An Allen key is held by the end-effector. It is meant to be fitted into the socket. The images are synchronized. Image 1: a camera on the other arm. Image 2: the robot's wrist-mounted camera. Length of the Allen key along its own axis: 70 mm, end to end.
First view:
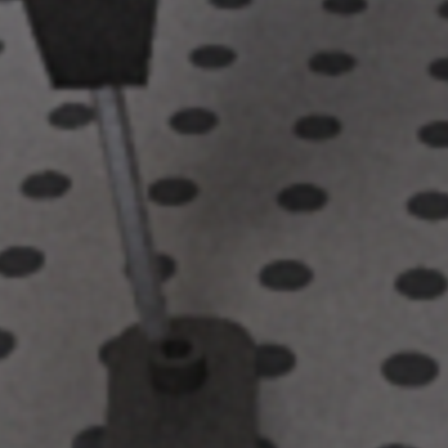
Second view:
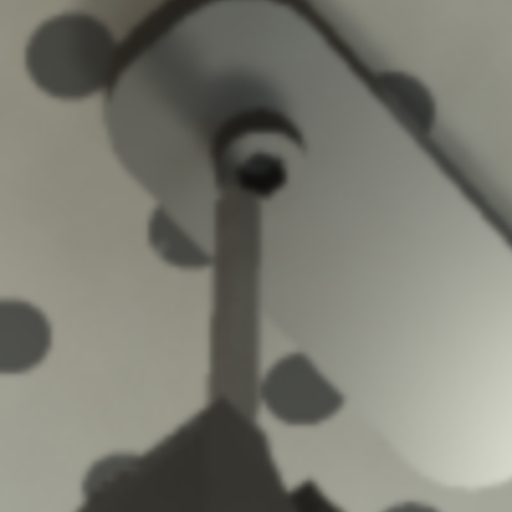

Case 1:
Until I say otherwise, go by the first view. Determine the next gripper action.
Swing the Allen key's tail end 6.2° right, pivoting on its leading end. Move the Allen key 3 mm right. Then slide it straight in.
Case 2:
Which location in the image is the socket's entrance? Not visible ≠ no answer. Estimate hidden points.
[176, 348]
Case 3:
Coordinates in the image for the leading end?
[156, 331]
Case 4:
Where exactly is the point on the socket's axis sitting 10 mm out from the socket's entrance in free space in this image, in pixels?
[172, 290]
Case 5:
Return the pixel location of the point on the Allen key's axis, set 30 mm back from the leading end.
[119, 152]
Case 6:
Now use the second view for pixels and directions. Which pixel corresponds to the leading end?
[239, 206]
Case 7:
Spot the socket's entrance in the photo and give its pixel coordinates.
[261, 175]
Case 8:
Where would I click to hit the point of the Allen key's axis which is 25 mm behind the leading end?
[234, 365]
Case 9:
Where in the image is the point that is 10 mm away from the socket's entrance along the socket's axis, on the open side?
[271, 225]
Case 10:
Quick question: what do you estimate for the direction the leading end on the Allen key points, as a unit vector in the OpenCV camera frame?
[0.13, -0.58, 0.80]
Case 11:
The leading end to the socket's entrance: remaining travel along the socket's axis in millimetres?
3 mm
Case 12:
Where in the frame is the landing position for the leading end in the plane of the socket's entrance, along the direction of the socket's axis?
[236, 192]
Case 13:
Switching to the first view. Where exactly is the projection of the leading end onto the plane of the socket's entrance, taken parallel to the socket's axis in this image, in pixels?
[157, 348]
